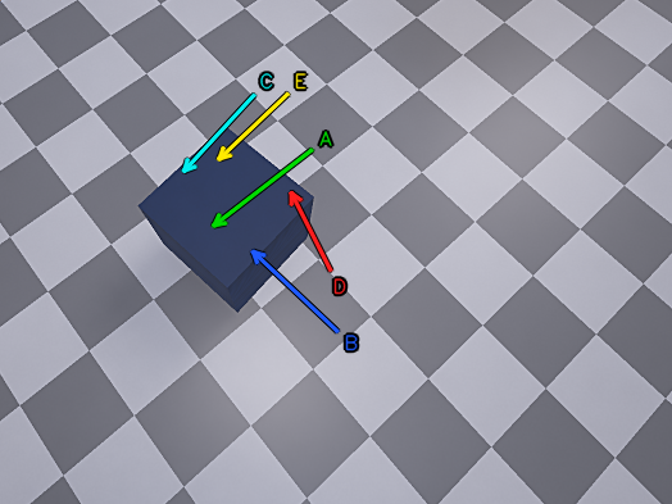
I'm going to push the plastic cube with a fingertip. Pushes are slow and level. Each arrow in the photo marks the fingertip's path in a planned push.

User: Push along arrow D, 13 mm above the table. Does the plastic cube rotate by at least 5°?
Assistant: Yes.
